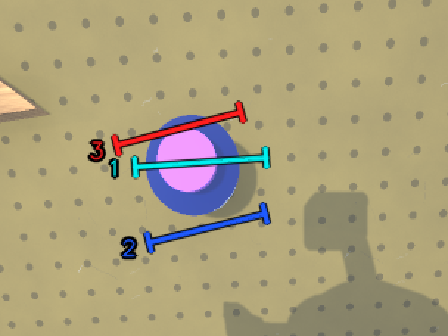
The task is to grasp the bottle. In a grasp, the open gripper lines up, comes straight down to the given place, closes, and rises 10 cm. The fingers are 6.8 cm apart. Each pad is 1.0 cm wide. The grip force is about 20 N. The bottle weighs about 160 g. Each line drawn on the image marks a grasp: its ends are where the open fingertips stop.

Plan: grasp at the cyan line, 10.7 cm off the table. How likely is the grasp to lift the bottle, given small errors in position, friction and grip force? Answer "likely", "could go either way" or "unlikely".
likely
